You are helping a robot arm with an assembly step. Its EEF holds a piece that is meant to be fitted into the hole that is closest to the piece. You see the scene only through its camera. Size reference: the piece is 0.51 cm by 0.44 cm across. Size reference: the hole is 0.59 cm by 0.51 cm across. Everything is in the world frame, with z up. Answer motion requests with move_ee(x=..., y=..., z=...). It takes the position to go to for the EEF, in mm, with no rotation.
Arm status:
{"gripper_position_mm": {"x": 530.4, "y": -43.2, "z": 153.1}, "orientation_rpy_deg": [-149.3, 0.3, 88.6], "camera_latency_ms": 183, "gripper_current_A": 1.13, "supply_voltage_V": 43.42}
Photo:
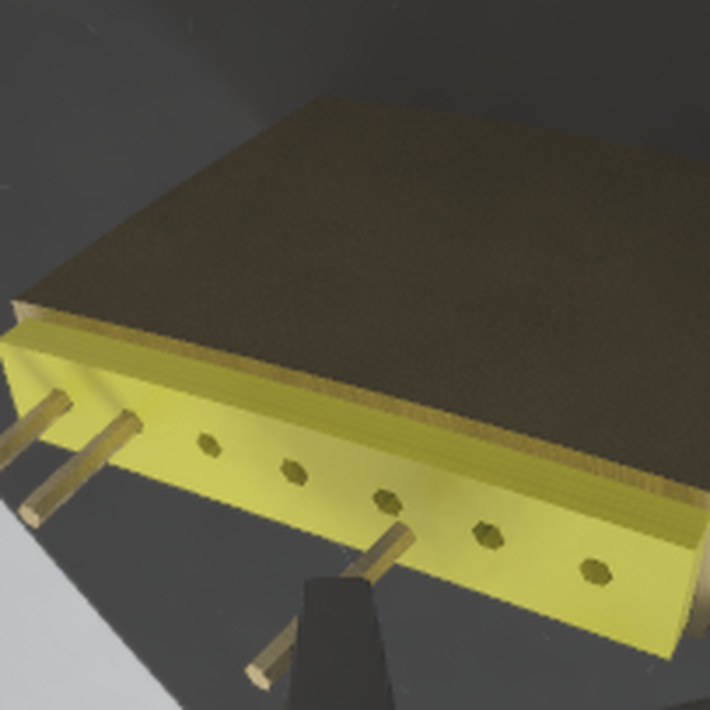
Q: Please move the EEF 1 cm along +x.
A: move_ee(x=540.4, y=-43.2, z=153.1)
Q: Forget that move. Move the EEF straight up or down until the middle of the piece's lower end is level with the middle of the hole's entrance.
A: move_ee(x=530.4, y=-43.2, z=147.9)
